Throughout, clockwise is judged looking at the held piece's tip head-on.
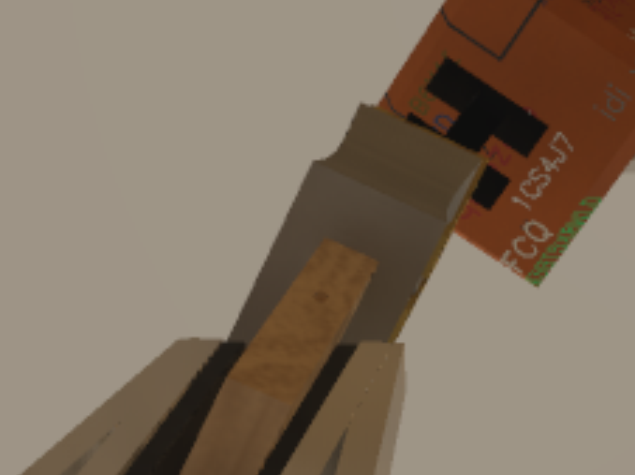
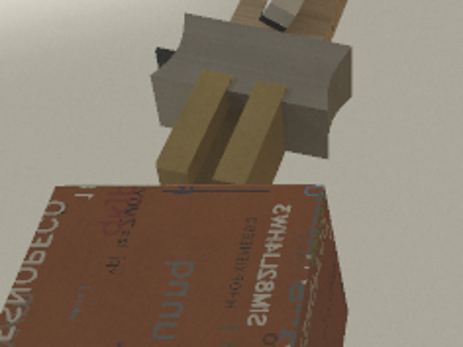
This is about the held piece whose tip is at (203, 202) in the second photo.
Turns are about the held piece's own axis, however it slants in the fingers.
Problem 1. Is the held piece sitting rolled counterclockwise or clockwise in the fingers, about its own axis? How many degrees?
Counterclockwise, 26°
